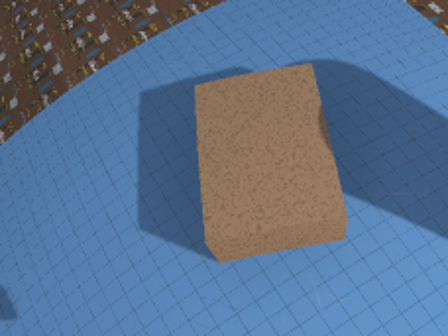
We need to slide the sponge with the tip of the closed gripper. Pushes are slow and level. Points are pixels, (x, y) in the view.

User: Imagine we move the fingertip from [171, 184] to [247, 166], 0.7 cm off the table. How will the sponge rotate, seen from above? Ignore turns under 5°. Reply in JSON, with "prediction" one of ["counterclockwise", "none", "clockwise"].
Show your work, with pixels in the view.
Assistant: In the view, it goes mostly right.
The center of mass is at [265, 155]. Projected to the push's height, it's at [267, 162].
The push's line passes through the center of mass.
Pushing right, through the center of mass, slides it with almost no turn.
Answer: {"prediction": "none"}
